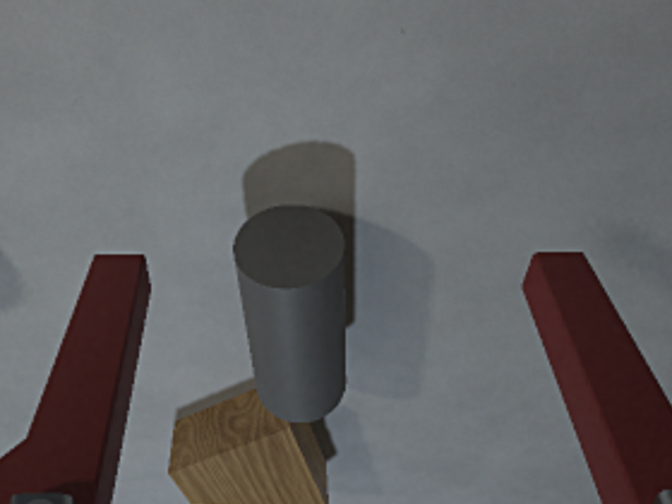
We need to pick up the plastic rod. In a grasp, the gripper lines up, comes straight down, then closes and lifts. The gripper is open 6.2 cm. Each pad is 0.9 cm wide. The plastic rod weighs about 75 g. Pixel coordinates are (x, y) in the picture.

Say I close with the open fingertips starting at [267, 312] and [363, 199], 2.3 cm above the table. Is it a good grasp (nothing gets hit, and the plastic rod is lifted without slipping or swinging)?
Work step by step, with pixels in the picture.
Way in: a finger hits the plastic rod at [278, 347].
Answer: No.
